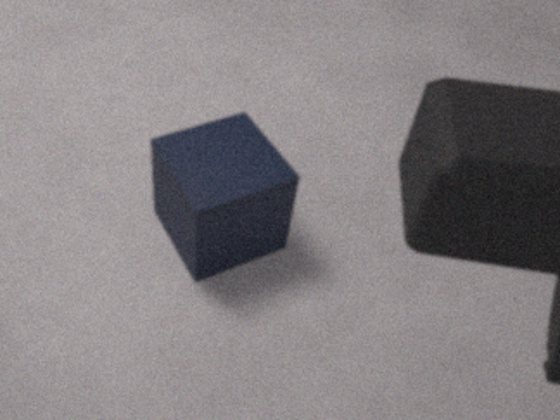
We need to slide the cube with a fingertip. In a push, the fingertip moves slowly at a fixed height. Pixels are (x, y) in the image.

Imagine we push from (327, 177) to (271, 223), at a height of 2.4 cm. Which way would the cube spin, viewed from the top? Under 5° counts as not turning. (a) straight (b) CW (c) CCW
b
